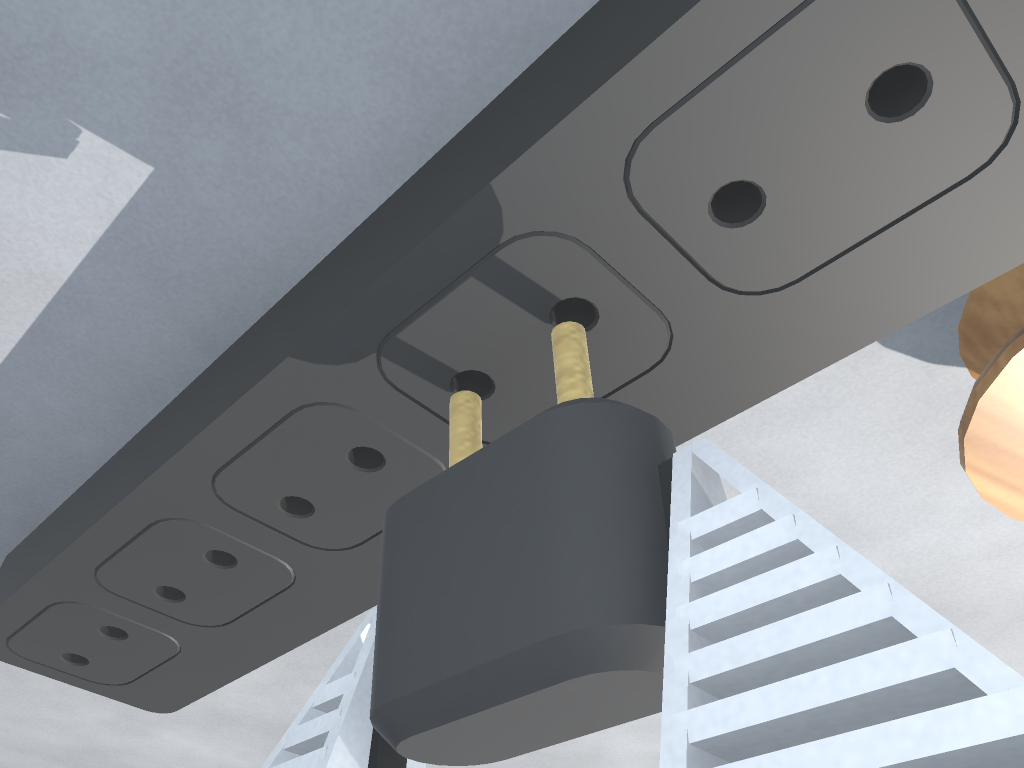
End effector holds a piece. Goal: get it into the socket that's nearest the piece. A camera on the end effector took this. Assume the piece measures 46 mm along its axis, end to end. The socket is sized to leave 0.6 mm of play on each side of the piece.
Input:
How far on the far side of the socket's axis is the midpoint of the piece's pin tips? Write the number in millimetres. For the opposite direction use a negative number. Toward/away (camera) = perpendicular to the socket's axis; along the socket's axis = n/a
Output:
0.8

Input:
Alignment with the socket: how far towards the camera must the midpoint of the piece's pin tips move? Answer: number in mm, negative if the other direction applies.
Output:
0.8

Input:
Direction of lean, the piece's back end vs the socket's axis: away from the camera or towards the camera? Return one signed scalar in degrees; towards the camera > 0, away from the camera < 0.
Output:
-5

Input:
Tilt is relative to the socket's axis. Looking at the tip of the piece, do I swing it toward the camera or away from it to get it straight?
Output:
Away

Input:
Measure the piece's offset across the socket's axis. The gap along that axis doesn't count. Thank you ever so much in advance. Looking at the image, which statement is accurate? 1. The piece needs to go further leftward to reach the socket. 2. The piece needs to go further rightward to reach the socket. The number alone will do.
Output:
2

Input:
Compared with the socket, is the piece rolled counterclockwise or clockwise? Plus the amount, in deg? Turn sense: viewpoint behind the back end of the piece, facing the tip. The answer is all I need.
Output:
Clockwise, 1 degree
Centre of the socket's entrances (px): [521, 352]
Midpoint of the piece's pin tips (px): [514, 365]
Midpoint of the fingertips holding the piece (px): [525, 543]
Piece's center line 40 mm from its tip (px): [530, 661]
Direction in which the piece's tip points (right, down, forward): [-0.03, -0.77, 0.63]
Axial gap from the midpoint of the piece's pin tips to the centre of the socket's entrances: 1.6 mm
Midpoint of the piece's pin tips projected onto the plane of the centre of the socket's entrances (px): [514, 357]
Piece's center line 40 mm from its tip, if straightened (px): [502, 647]
